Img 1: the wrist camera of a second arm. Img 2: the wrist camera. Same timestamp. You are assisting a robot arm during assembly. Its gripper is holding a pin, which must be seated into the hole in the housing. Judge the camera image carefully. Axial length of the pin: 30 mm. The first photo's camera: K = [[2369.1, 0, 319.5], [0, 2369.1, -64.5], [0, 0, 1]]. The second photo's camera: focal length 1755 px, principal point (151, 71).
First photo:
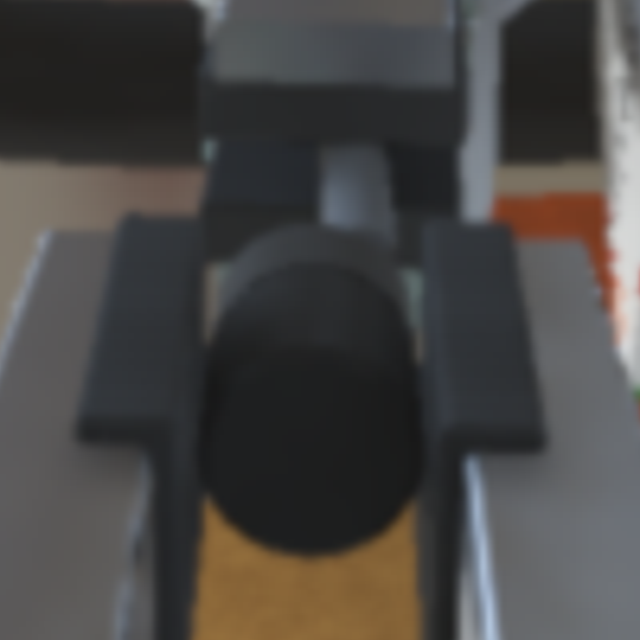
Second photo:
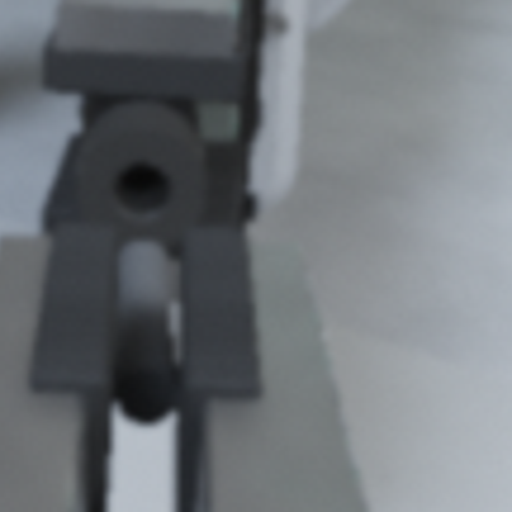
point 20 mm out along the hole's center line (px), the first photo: (315, 227)
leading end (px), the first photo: (361, 262)

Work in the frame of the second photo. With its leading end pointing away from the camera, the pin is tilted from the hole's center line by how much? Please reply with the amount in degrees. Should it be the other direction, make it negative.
+1
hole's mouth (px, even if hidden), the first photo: (313, 318)

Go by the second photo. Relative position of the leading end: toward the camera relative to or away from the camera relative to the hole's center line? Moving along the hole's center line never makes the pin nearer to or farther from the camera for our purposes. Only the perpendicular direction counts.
away

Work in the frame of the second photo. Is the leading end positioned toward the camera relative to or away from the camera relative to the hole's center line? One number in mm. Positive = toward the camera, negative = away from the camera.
-3.6
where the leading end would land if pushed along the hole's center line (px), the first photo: (363, 319)
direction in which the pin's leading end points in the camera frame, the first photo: [0.01, 0.21, -0.98]
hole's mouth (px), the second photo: (142, 190)
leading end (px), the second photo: (142, 266)
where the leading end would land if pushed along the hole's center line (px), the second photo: (141, 221)
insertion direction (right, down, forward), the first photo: [0.00, 0.21, -0.98]
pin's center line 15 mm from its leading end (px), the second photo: (144, 327)
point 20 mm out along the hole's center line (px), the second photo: (144, 264)
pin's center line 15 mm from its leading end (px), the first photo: (356, 200)

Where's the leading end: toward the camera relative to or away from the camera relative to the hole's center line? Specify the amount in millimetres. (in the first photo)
away, 0.1 mm
